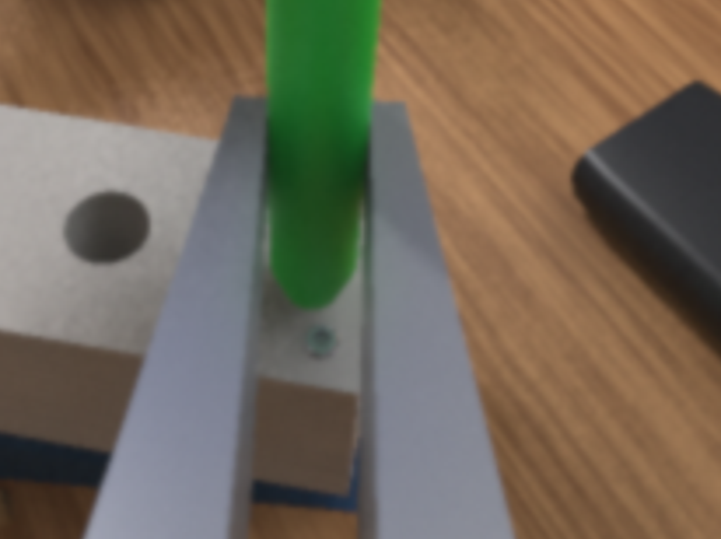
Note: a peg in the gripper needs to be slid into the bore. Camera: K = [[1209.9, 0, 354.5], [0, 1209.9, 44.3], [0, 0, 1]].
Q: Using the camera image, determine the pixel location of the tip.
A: (312, 285)

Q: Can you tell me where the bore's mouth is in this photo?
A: (107, 227)

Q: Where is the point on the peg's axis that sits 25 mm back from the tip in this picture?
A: (317, 168)

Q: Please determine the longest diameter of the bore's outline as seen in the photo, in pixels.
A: 89

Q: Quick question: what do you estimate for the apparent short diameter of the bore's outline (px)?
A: 72

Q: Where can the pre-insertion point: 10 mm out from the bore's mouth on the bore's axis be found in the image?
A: (98, 182)

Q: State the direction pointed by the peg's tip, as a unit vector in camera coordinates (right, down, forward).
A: [-0.05, 0.66, 0.75]

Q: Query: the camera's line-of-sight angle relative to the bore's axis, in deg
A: 34

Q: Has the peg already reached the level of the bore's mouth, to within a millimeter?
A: yes

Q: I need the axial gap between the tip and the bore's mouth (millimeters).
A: 0.2

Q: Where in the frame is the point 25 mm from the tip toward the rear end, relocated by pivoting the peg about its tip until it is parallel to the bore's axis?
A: (317, 168)

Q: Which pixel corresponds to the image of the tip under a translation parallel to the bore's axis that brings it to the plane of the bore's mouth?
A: (312, 285)

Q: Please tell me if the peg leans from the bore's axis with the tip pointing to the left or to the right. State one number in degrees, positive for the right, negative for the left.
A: 0

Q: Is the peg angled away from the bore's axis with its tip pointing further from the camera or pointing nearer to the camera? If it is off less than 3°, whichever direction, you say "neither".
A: neither

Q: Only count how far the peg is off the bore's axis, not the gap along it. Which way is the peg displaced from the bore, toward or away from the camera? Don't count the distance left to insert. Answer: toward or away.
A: toward

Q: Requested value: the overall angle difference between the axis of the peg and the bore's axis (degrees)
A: 0
